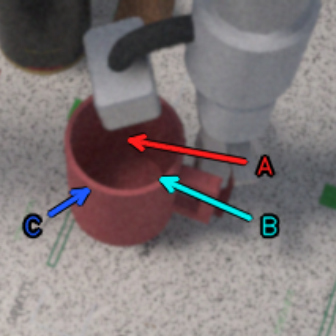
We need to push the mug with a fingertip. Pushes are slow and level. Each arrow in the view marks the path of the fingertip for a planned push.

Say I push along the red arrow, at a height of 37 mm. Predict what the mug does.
It slides, and turns counterclockwise by about 35° (seen from above).
